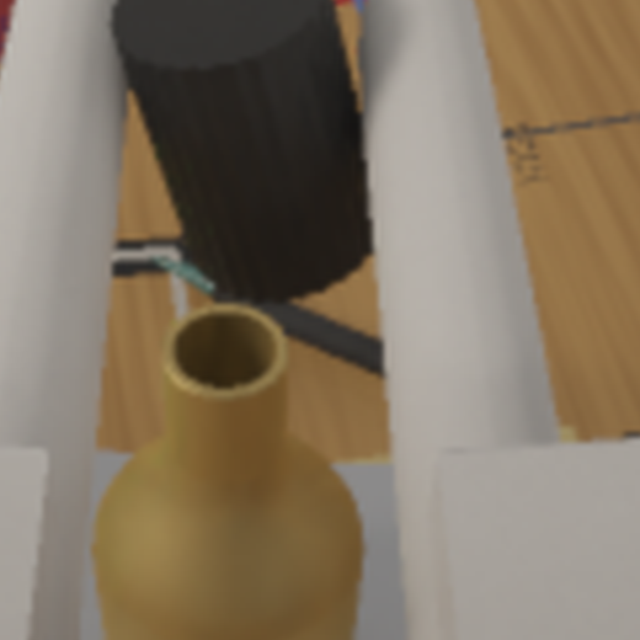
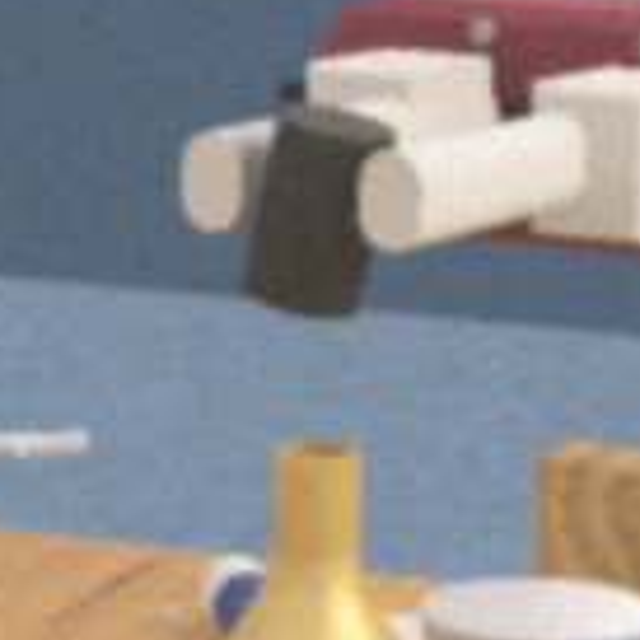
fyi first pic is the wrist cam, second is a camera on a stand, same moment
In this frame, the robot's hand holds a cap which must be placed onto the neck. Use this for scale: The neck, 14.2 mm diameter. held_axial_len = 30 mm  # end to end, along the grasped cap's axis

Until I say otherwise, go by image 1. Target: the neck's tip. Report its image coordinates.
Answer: (225, 349)
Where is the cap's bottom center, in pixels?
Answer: (286, 229)
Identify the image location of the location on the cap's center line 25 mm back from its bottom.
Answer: (230, 39)
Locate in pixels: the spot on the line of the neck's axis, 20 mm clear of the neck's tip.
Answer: (223, 226)
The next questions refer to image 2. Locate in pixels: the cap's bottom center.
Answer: (299, 298)
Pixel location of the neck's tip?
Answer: (318, 450)
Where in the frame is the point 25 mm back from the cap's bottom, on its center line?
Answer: (331, 151)
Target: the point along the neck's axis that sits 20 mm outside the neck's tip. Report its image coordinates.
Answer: (320, 327)
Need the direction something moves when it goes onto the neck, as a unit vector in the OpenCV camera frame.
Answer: [-0.02, 0.99, 0.14]
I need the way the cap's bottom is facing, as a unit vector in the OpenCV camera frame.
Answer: [-0.21, 0.95, 0.24]
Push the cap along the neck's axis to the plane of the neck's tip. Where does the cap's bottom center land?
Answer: (296, 440)
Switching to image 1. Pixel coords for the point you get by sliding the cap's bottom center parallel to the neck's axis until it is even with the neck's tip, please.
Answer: (282, 375)
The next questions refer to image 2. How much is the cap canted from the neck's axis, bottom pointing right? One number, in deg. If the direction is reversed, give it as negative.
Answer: -10.8
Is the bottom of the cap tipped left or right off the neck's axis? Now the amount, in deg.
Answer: Left, 10.8°
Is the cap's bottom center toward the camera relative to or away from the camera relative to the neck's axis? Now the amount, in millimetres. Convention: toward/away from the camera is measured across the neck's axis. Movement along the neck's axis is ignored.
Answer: Away, 6.5 mm
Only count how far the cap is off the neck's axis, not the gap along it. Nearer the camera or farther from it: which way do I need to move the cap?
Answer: Nearer the camera.
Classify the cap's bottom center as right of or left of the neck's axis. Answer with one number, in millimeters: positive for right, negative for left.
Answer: -3.5
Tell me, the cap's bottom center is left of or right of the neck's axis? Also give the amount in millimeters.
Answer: Left, 3.5 mm
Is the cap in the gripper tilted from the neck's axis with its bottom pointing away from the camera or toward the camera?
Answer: Away
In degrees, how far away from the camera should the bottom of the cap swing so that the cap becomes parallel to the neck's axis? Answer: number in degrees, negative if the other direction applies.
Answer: -6.5
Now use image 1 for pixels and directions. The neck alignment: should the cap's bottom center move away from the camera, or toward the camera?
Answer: Away
